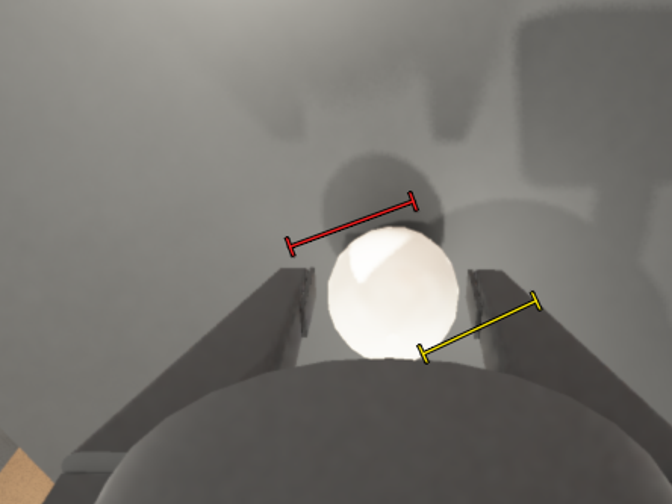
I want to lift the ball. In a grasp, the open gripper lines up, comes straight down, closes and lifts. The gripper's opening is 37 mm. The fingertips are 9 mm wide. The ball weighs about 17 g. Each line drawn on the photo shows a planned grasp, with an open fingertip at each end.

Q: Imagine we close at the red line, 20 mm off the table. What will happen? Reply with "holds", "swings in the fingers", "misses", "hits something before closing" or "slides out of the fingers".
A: misses
